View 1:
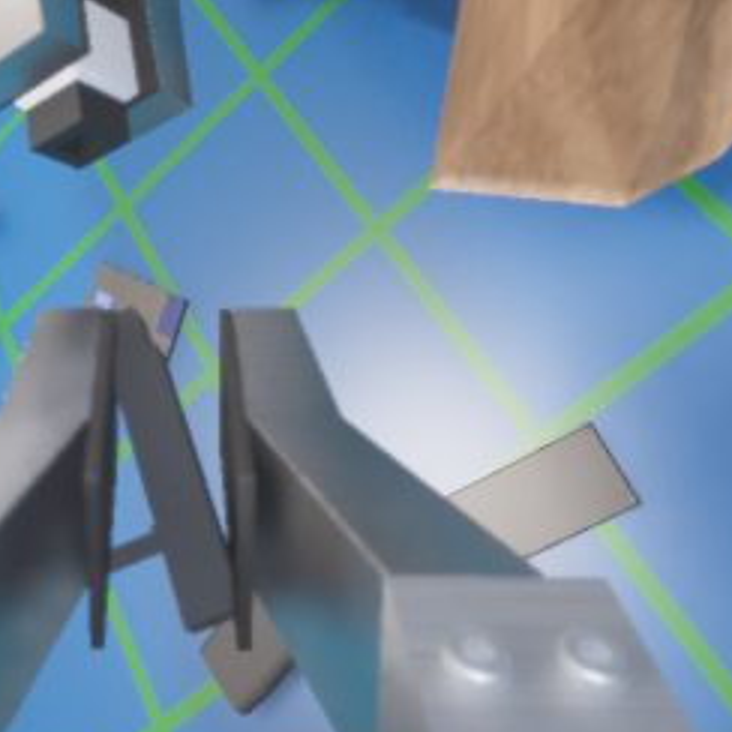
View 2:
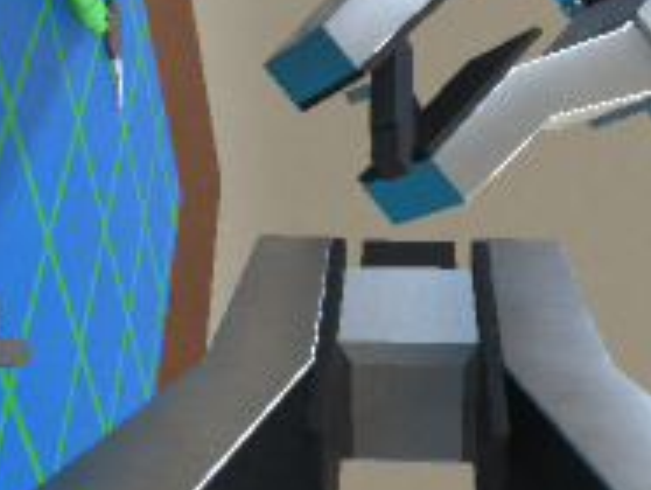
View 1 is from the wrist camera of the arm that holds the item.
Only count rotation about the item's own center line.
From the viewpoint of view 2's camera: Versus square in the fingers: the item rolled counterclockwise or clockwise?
Clockwise
